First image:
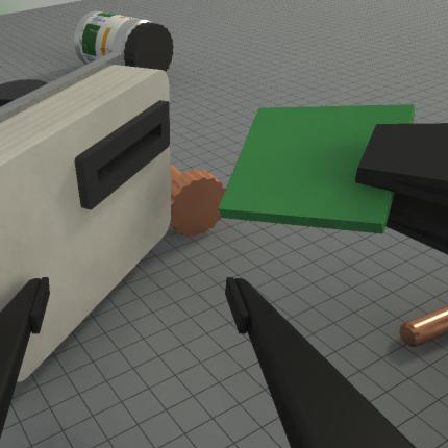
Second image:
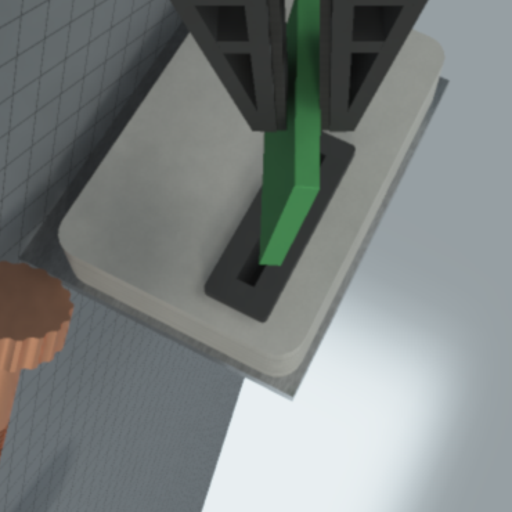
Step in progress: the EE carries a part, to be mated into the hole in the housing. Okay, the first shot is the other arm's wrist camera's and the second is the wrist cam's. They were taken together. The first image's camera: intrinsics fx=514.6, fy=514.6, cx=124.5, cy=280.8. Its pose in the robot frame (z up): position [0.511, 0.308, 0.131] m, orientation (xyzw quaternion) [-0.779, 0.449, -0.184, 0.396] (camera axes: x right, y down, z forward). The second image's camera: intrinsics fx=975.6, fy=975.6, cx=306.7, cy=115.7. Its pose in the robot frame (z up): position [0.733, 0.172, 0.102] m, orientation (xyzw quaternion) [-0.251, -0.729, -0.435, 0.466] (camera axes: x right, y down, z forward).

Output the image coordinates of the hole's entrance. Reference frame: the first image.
(132, 152)
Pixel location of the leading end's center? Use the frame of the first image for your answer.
(240, 161)
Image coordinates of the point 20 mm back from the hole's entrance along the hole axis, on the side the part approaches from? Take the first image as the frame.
(187, 163)
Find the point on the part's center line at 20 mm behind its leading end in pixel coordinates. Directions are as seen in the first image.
(307, 163)
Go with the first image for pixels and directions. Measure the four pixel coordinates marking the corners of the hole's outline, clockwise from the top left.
(97, 170), (161, 123), (161, 136), (98, 185)
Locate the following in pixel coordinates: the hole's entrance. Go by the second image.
(282, 214)
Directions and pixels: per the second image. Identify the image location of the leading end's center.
(272, 176)
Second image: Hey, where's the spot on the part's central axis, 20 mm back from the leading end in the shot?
(287, 138)
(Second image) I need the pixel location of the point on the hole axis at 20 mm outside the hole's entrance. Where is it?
(284, 179)
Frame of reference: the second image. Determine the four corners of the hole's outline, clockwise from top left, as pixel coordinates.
(309, 147), (326, 155), (254, 287), (236, 278)
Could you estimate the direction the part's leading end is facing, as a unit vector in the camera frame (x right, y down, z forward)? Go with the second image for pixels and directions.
[-0.17, 0.43, 0.89]
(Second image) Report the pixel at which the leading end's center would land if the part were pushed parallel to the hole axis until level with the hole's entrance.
(271, 238)
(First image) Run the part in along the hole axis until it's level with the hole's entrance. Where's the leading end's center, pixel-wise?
(142, 142)
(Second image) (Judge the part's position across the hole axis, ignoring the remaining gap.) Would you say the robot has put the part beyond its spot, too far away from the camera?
No
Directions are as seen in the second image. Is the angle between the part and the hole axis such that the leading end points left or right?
Left
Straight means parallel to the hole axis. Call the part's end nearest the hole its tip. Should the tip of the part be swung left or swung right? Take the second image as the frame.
It should be swung right.
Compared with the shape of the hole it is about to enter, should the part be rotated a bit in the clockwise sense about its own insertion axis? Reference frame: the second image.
Yes
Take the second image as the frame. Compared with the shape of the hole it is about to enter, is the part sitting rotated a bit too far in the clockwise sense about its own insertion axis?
No
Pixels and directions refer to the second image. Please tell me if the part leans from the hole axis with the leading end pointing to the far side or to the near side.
Far side
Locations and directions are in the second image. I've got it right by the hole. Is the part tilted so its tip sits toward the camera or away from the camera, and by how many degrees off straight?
Tip away from the camera, 4°
